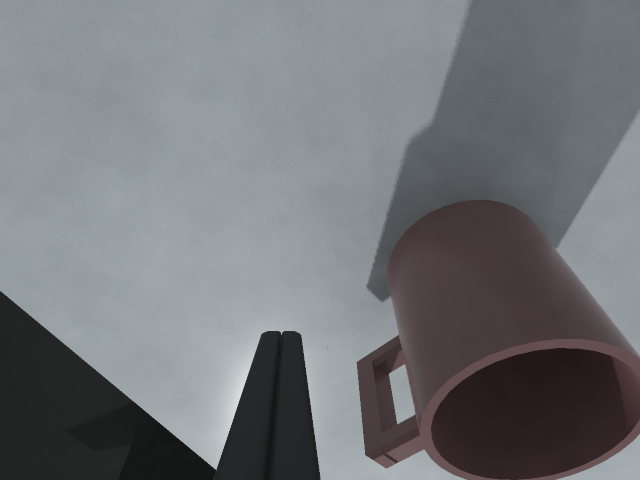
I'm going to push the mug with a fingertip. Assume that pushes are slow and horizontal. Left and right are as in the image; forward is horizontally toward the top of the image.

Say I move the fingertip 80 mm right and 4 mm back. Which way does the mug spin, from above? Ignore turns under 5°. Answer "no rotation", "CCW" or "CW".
CW

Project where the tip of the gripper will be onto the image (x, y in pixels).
(539, 344)

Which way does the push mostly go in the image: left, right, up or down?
right

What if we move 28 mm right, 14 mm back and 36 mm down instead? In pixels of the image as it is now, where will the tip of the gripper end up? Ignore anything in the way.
(362, 294)

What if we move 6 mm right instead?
(300, 335)

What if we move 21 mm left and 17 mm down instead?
(222, 300)
